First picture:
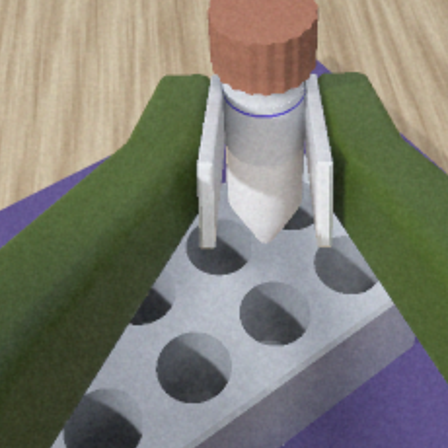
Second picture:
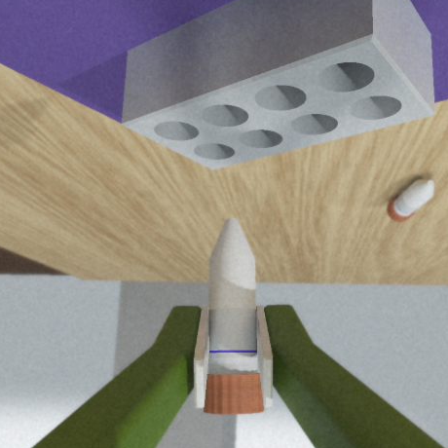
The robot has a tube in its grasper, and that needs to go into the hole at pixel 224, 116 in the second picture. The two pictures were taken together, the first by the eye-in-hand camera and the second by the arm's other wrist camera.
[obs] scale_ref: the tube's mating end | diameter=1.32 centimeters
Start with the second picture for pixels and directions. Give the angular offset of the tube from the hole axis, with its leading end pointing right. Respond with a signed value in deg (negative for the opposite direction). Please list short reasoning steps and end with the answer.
Leading end at (231, 219)
50 mm back along its center line: (233, 396)
If it were straight, that would be at (224, 396)
The difference has a component of 8.8 px right
At about 3.67 px/mm, that's 8.8 / 3.67 = 2.4 mm
Its tail end leans asin(2.4 / 50) = 3° that way, so its leading end points left
Answer: -3

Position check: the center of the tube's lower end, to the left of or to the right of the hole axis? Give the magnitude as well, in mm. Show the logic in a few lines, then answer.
Leading end at (231, 219), hole at (224, 116)
Gap along the axis ≈ 36.2 mm
Pushed straight in, it lands at (235, 106)
Its miss has a component of 10.5 px right
Scale that way ≈ 3.19 px/mm
Offset = 10.5 / 3.19 = 3.3 mm
Answer: 3.3 mm right

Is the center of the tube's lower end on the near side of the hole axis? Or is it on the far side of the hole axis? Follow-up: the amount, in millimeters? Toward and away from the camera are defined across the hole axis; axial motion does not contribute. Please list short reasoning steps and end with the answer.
The second picture: leading end at (231, 219), hole at (224, 116)
The first picture: leading end at (265, 235), hole at (275, 312)
Let g be the gap along the axis, d the offset away from the second picture's camera, and s the offset to the right in the second picture
s ≈ 3.3 mm
In the second picture it looks 29.2 mm out along the axis: 0.89 g + 0.45 d = 29.2
In the first picture it looks 13.2 mm out along the axis: 0.53 g + 0.84 d - 0.06 s = 13.2
Solving: g = 36.3 mm, d = -7.0 mm
Answer: 7.0 mm to the near side

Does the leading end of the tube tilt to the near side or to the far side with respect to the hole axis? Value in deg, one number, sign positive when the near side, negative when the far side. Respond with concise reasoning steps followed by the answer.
If it were straight, the tube would be seen about 74° from end-on
It's seen about 75° from end-on
Its tail end leans 75 - 74 = 1° to the far side, so its leading end points to the near side
Answer: 1

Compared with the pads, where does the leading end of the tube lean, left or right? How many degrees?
0°
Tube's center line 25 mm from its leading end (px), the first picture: (264, 142)
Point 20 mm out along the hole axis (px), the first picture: (279, 256)
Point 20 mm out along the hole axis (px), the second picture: (222, 175)
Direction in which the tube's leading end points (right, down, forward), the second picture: [-0.01, -0.98, 0.21]
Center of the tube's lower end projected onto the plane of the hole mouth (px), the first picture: (259, 342)
